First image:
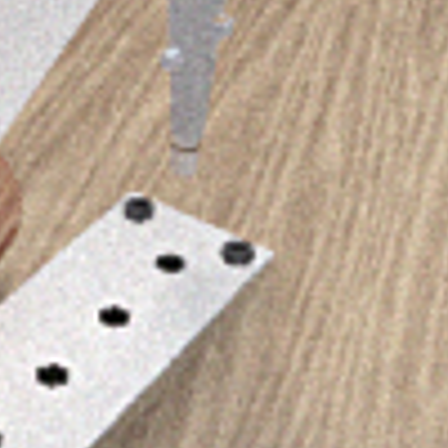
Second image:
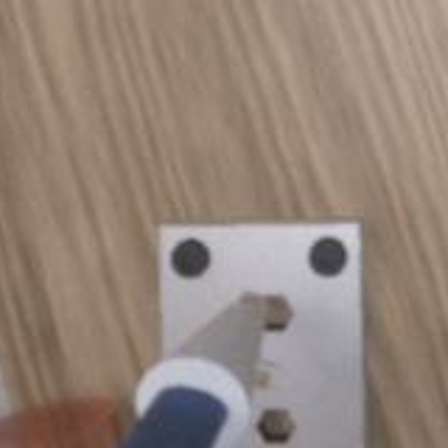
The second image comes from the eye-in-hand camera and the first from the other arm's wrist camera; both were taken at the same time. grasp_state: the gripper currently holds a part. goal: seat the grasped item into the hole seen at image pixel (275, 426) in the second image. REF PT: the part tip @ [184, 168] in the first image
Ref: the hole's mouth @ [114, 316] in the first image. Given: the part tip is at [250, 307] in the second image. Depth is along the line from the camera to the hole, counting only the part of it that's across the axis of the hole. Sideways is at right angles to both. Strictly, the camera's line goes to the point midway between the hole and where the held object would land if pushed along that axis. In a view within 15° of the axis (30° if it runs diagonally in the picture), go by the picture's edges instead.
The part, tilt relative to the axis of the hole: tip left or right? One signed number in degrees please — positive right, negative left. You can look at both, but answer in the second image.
-0.1
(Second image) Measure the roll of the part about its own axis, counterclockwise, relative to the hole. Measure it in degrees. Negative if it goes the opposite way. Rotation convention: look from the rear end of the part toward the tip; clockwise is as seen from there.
-15.0
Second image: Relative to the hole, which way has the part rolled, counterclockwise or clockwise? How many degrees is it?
15.0° clockwise
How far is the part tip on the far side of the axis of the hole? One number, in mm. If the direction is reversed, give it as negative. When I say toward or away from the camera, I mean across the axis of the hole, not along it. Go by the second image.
-21
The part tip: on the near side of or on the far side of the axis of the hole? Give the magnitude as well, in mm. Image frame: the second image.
21 mm to the near side
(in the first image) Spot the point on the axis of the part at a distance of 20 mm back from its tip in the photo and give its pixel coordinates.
[191, 73]
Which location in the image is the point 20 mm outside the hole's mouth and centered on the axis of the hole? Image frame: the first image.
[116, 229]
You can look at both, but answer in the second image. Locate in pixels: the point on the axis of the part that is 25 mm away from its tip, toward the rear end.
[225, 350]
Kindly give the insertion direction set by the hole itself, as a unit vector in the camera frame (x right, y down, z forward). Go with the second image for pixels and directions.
[0.05, 0.02, 1.00]
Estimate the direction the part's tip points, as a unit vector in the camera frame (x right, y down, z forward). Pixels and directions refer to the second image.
[0.04, 0.02, 1.00]
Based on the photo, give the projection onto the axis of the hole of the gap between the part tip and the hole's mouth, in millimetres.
18
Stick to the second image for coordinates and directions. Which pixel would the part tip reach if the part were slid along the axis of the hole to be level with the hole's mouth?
[265, 282]
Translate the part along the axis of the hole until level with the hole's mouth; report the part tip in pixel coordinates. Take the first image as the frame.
[179, 247]
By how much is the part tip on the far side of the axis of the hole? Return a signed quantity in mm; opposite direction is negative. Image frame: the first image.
20
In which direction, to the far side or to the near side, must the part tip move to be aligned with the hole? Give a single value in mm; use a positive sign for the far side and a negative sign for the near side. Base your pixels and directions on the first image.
-20
